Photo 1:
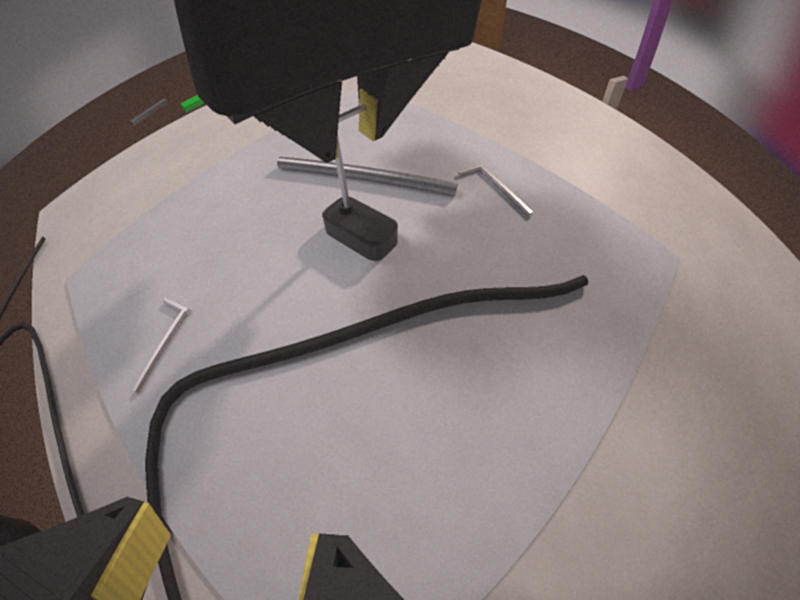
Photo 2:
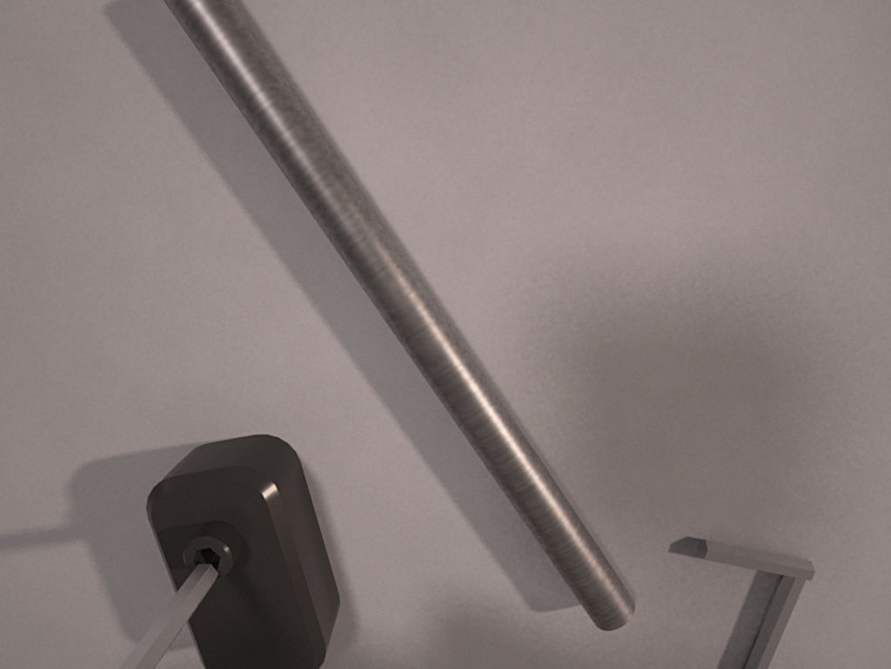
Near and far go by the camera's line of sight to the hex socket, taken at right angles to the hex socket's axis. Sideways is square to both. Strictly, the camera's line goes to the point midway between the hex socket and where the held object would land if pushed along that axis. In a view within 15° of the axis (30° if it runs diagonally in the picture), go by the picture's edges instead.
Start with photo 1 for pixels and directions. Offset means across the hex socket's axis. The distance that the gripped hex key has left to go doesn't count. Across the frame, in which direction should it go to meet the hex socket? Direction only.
left
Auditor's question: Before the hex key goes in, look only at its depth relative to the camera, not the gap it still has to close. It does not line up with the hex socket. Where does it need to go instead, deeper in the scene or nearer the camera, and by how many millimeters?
Deeper in the scene, 2.0 mm
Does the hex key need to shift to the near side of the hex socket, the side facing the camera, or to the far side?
far
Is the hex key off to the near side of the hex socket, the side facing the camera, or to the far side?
near
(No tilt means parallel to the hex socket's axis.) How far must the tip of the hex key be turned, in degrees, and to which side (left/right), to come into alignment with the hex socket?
2 degrees, left
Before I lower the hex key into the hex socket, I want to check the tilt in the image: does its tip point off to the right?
Yes
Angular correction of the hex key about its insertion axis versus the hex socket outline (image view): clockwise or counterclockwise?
counterclockwise
